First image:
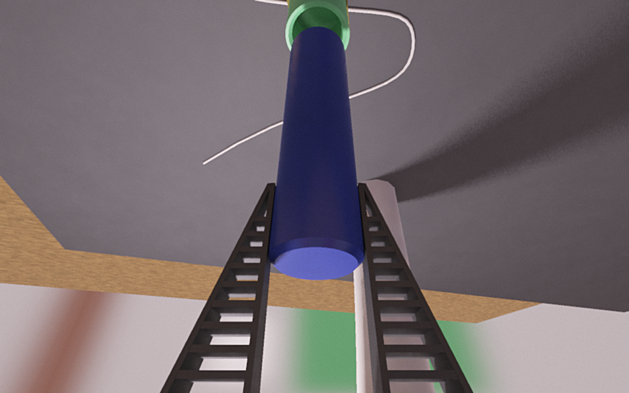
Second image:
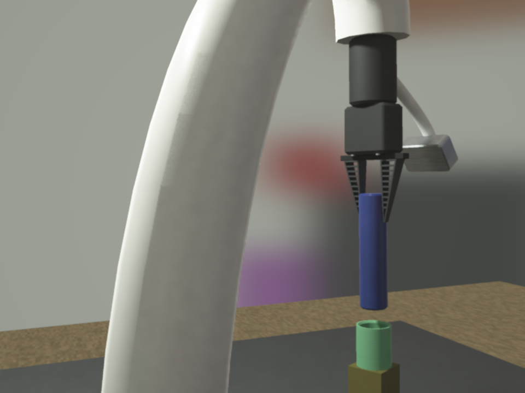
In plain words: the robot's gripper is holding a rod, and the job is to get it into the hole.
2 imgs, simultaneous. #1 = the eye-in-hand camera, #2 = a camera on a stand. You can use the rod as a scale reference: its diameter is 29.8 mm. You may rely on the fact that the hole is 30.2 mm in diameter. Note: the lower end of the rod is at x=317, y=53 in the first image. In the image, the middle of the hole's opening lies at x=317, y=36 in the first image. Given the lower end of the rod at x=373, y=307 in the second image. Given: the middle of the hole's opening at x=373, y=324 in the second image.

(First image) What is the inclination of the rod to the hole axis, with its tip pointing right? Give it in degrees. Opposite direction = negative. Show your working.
Tip at x=317, y=53
50 mm back along its center line: x=317, y=111
If it were straight, that would be at x=318, y=111
The difference has a component of 0.7 px left
At about 2.21 px/mm, that's 0.7 / 2.21 = 0.3 mm
Its back end leans asin(0.3 / 50) = 0° that way
Final answer: 0

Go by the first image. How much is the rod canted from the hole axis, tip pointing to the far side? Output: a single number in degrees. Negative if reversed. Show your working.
If it were straight, the rod would be seen about 29° from end-on
It's seen about 29° from end-on
Its back end leans 29 - 29 = 0°
Final answer: 0

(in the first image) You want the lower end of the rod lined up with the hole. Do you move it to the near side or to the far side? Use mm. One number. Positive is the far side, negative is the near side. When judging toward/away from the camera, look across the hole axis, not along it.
0.0

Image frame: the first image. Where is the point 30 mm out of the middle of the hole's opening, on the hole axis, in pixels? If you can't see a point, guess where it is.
x=317, y=65

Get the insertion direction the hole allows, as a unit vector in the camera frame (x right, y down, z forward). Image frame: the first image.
[0.00, -0.82, 0.58]

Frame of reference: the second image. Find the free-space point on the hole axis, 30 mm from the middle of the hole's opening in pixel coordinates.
x=373, y=296

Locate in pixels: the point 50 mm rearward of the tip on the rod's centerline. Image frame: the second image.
x=373, y=261

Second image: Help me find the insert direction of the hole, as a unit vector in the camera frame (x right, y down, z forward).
[0.01, 1.00, 0.04]

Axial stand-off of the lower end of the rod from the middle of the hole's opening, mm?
18.2 mm

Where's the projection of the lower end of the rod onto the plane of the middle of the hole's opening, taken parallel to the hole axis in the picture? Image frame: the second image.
x=373, y=324

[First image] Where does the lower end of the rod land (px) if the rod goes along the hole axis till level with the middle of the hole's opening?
x=317, y=36

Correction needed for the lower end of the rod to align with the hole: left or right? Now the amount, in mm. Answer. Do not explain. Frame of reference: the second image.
0.0 mm
